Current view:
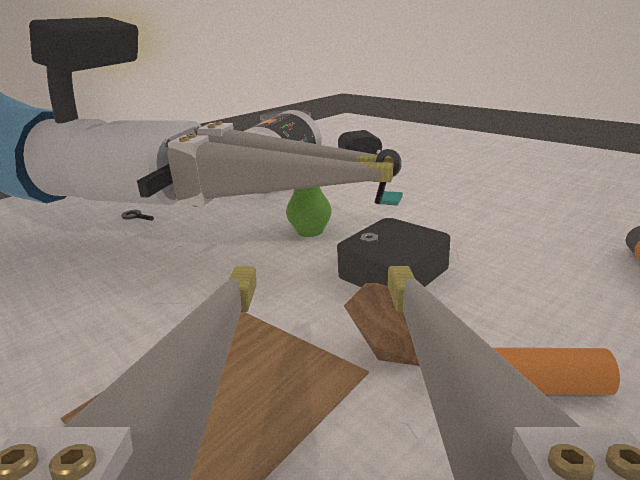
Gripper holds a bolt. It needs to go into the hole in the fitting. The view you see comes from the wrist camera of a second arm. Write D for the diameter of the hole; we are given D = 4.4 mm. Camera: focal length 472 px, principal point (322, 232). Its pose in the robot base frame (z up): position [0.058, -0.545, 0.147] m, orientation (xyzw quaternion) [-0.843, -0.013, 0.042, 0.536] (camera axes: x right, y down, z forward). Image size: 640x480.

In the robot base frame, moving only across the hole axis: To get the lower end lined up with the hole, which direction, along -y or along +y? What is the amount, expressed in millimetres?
+y, 2 mm
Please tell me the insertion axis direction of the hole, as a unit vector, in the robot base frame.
[0.00, 0.00, -1.00]
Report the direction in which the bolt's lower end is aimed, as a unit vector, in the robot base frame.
[-0.26, -0.03, -0.96]
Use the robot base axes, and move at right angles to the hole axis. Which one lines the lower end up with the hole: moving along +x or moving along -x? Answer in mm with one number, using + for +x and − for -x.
-5
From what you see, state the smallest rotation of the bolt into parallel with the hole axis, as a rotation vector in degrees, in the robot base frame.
[2, -15, 0]
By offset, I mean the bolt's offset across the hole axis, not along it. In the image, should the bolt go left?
Yes
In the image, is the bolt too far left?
No
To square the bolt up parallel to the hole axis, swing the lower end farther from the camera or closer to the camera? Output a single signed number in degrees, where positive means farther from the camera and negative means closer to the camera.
+2
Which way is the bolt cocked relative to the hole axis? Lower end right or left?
left
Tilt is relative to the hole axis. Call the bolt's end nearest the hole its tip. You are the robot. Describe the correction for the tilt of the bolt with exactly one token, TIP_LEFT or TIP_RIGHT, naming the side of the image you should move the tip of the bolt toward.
TIP_RIGHT
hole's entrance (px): (369, 236)
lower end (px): (377, 203)
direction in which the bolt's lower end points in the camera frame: [-0.21, 0.89, 0.41]
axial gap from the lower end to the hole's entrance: 22 mm
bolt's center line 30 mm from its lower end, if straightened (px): (376, 152)
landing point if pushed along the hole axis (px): (377, 237)
